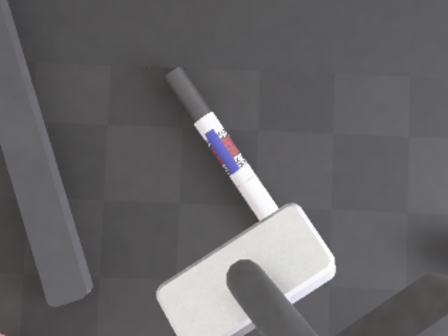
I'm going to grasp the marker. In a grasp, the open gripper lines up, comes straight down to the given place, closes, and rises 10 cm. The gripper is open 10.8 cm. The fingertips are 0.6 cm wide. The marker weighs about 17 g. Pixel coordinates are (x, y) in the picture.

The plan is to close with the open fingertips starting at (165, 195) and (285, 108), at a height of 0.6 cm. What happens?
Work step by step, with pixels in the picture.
Way in: clear.
The fingers overlap it by 1.0 cm from their tips.
Width at the pads: 1.5 cm
Once gripped, the pads press on it head-on.
Weight: about 17 g
Center of mass: (226, 152), 0.0 cm horizontally from the middle of where it's gripped
The pads can hold that.
Answer: It's held firmly, and lifts cleanly.
